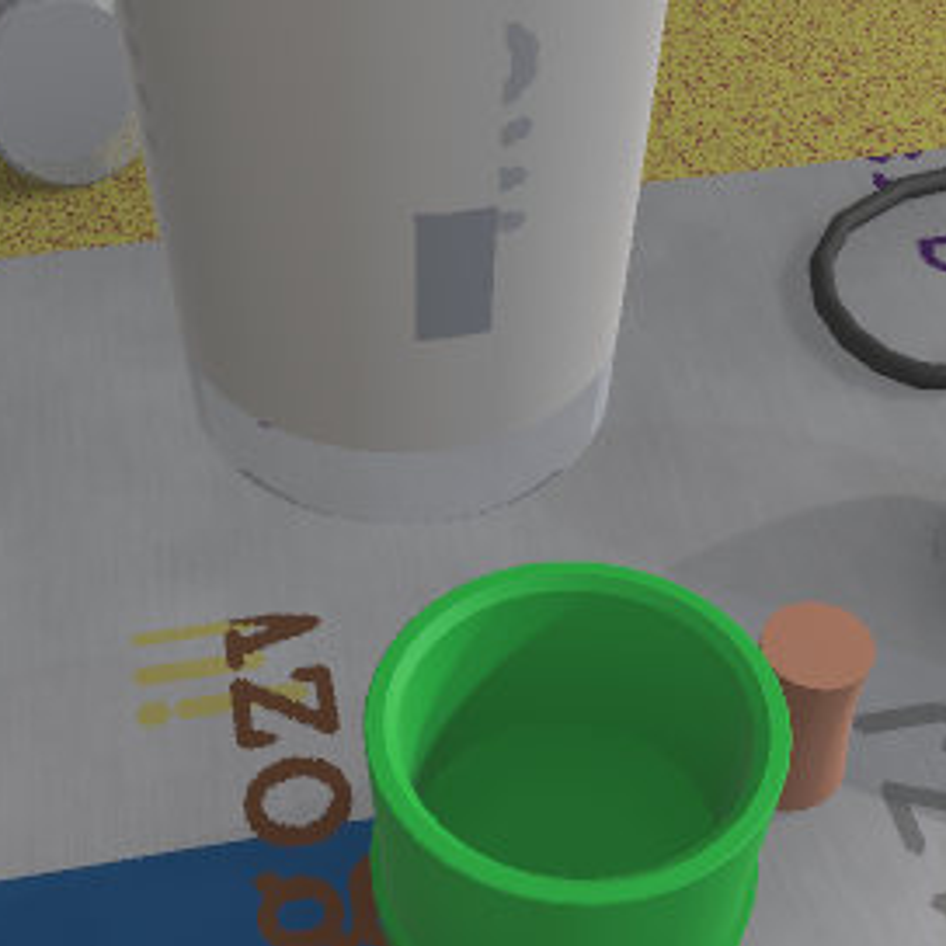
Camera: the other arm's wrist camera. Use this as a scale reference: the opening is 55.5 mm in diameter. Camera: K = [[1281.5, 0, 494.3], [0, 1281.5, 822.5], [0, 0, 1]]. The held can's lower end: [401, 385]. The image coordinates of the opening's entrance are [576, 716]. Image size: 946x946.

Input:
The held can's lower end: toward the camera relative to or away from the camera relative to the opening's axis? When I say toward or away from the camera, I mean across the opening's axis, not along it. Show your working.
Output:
Leading end at [401, 385], opening at [576, 716]
Gap along the axis ≈ 56.9 mm
Pushed straight in, it lands at [422, 683]
Its miss has a component of 31.3 px away from the camera
Scale that way ≈ 5.13 px/mm
Offset = 31.3 / 5.13 = 6.1 mm
=> away
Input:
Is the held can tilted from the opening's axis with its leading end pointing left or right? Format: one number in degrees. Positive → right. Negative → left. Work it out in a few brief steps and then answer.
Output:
Leading end at [401, 385]
30 mm back along its center line: [396, 139]
If it were straight, that would be at [383, 136]
The difference has a component of 12.6 px right
At about 10.11 px/mm, that's 12.6 / 10.11 = 1.2 mm
Its upper end leans asin(1.2 / 30) = 2° that way, so its leading end points left
=> -2
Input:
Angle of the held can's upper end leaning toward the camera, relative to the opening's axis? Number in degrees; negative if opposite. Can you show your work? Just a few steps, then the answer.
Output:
If it were straight, the held can would be seen about 51° from end-on
It's seen about 50° from end-on
Its upper end leans 51 - 50 = 1° toward the camera, so its leading end points away from the camera
=> 1
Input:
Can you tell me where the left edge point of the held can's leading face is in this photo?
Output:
[211, 376]
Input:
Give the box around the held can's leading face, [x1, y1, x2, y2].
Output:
[210, 266, 587, 523]
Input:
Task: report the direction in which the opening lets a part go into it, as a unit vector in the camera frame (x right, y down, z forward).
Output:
[0.00, 0.53, 0.85]
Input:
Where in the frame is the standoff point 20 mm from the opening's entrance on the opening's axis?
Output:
[585, 630]
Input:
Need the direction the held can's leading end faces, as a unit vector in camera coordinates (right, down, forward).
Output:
[-0.05, 0.52, 0.85]
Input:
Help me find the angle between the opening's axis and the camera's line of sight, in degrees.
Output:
37°
